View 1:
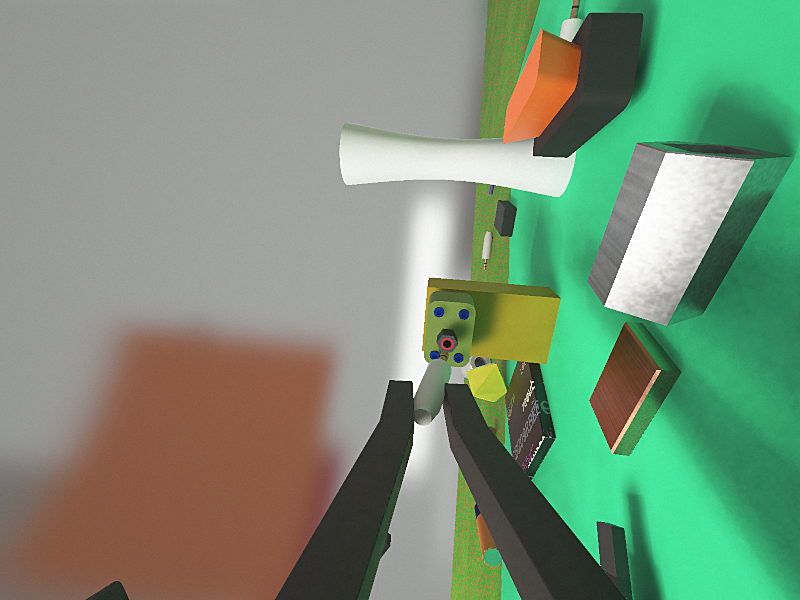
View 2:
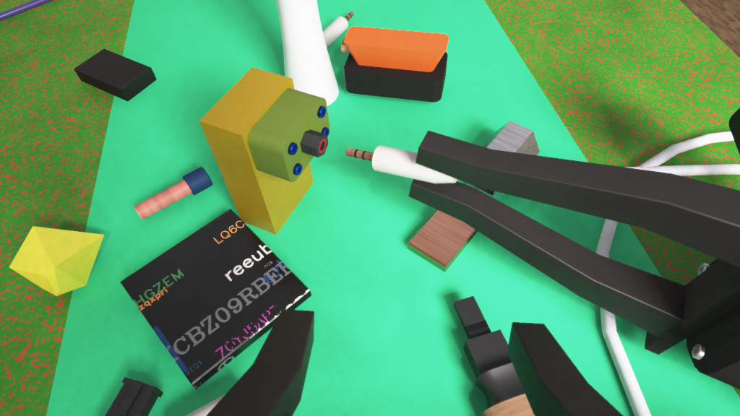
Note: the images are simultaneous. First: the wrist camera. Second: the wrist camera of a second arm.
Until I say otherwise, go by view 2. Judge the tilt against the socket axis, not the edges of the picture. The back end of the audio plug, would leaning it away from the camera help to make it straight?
Yes

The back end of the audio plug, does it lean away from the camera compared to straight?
No
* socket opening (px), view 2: [322, 146]
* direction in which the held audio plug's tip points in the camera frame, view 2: [-0.88, -0.22, 0.43]

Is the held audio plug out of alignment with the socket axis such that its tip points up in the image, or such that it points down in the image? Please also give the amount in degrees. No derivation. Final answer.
down, 5°

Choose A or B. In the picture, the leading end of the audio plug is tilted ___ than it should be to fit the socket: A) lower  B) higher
A
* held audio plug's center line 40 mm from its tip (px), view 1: [425, 407]
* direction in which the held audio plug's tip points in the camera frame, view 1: [0.29, -0.32, 0.90]

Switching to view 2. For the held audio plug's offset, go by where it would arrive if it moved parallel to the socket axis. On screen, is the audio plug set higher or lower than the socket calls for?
higher
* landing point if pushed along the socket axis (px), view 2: [322, 143]
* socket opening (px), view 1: [447, 343]
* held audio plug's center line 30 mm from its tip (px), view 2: [416, 165]
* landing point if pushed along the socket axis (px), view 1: [445, 343]
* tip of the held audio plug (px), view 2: [347, 151]
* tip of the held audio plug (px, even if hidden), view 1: [445, 354]
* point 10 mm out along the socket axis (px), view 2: [344, 153]
